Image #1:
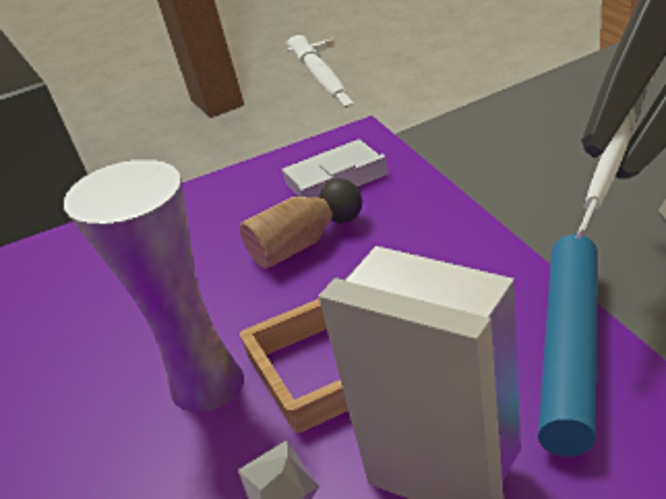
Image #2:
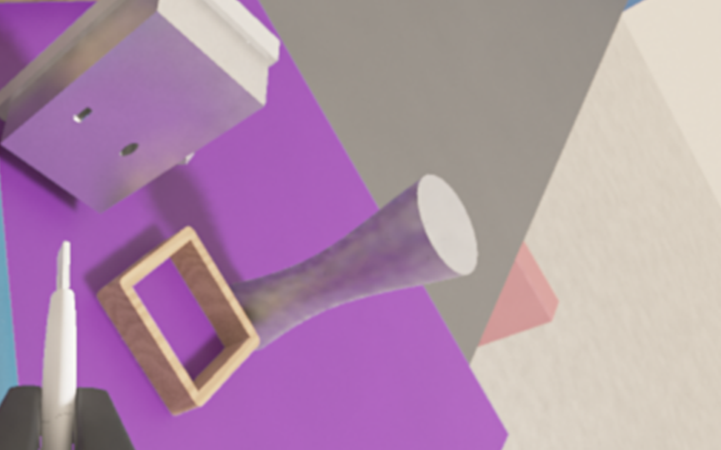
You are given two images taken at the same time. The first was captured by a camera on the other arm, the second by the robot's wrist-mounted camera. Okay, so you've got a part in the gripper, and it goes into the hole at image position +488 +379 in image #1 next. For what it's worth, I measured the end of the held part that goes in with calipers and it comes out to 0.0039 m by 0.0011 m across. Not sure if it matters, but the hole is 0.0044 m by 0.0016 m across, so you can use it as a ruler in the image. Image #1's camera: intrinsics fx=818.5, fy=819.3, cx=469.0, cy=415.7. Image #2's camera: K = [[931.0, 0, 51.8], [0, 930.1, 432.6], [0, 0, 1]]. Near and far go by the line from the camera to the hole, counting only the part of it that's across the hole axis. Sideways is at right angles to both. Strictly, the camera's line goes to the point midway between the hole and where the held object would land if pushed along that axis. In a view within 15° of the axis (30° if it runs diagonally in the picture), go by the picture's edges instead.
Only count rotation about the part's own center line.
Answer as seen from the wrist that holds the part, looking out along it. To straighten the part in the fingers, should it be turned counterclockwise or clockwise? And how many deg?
16.2° counterclockwise
